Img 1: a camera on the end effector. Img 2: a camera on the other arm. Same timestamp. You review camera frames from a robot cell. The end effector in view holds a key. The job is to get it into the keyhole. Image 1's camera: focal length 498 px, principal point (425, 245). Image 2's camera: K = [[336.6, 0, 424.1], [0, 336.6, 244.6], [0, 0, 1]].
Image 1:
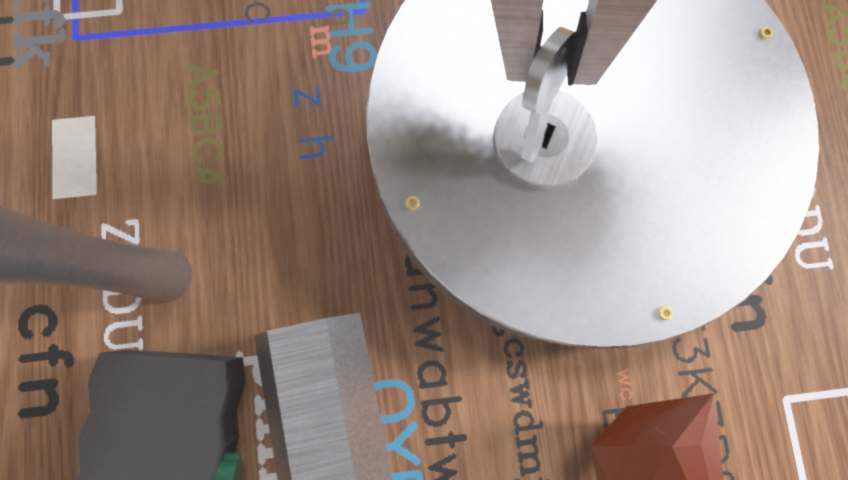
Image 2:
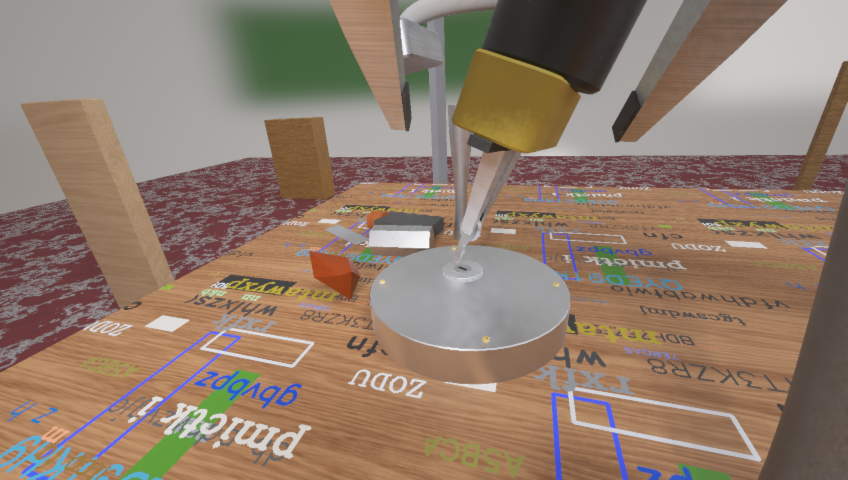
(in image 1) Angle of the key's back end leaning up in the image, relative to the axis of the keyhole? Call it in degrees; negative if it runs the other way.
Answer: 21
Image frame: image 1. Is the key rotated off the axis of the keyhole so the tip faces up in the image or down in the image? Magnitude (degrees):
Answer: 21° down
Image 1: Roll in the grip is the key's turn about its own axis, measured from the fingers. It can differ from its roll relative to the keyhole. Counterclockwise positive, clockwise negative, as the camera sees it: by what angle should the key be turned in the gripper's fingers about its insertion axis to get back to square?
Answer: 29°
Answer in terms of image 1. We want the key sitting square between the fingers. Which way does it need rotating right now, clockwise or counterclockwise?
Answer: It needs rotating counterclockwise, by 29°.
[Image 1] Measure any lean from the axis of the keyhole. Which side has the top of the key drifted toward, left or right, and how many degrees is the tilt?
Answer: Left, 3°
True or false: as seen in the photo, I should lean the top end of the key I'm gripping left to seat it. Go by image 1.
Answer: False
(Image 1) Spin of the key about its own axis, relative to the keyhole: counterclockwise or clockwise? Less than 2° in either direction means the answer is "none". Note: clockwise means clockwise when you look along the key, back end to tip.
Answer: Clockwise
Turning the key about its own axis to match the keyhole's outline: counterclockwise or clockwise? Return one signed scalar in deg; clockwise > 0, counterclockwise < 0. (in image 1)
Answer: -12
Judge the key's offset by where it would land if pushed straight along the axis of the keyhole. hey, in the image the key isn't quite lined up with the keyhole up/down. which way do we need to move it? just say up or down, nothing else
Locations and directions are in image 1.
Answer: up
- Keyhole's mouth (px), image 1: (546, 135)
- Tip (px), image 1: (530, 157)
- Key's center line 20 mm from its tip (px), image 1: (541, 108)
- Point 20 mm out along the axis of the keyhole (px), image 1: (566, 107)
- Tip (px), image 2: (455, 262)
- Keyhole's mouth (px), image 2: (462, 268)
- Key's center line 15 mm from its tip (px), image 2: (462, 246)
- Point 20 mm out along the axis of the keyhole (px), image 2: (462, 245)
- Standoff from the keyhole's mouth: 1.8 mm
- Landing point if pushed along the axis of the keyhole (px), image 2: (455, 264)
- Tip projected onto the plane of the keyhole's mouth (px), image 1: (529, 159)
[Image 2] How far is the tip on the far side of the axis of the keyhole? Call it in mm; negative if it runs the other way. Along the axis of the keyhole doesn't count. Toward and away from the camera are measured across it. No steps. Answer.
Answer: 7.5
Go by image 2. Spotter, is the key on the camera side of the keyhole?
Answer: No
